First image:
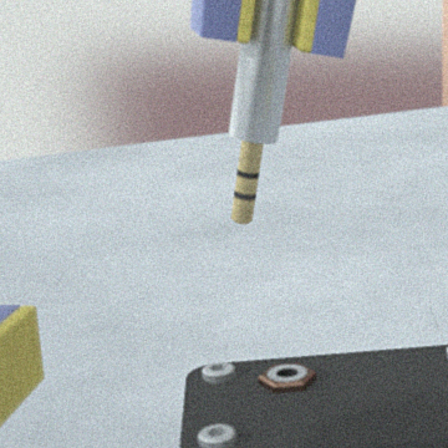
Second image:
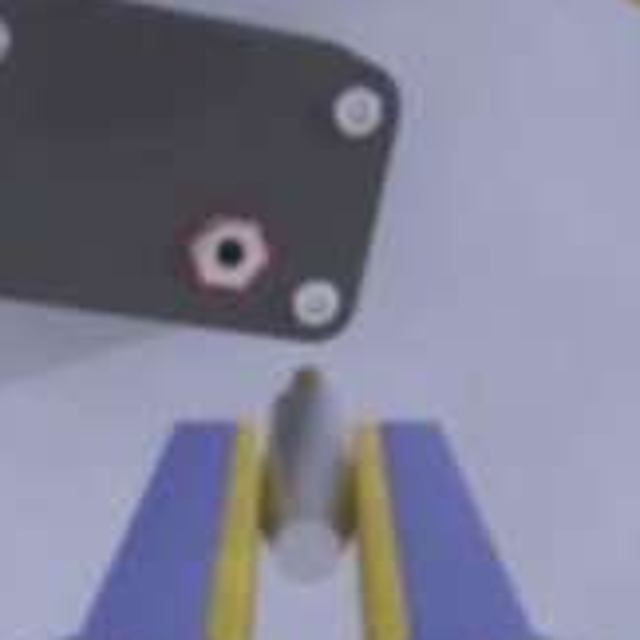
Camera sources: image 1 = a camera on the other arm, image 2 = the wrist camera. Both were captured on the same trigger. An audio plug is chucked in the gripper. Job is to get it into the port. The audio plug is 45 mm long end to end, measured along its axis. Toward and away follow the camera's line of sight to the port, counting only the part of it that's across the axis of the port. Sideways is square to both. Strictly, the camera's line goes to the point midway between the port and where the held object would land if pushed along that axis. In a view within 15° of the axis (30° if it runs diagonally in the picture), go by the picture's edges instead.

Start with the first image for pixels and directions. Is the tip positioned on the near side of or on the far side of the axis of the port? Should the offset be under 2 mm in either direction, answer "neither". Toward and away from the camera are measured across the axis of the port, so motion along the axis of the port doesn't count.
Far side
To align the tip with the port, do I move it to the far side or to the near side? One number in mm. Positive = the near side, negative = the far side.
6.1
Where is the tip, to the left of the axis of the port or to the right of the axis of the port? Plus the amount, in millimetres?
5.7 mm left
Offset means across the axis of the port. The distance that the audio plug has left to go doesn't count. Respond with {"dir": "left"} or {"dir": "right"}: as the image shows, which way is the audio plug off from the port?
{"dir": "left"}
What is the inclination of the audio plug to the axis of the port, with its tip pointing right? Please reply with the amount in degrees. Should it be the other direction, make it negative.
-12
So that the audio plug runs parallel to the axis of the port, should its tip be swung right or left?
Right
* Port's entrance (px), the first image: (287, 372)
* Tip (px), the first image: (241, 222)
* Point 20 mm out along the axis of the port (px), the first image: (279, 258)
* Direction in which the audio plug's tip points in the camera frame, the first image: [-0.19, 0.91, 0.36]
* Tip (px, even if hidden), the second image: (307, 380)
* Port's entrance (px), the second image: (230, 253)
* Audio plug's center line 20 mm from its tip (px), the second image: (307, 442)
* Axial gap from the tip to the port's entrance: 24.5 mm
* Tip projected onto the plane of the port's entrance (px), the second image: (266, 310)
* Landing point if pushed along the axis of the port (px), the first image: (252, 360)
